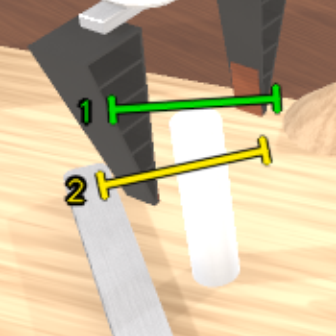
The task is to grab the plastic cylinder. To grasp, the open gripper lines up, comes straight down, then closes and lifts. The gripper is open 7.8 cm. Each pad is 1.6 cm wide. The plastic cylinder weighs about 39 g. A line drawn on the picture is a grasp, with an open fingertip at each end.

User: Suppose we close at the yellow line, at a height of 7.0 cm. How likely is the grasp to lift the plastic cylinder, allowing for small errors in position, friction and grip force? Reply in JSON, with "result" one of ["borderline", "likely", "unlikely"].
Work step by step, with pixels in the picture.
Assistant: Open fingertips: (102, 185) and (264, 150)
Way in: clear.
The fingers overlap it by 2.3 cm from their tips.
Width at the pads: 2.6 cm
Once gripped, the pads press on it head-on.
Weight: about 39 g
Center of mass: (206, 199), 0.3 cm horizontally from the middle of where it's gripped
The pads can hold that.
Answer: {"result": "likely"}
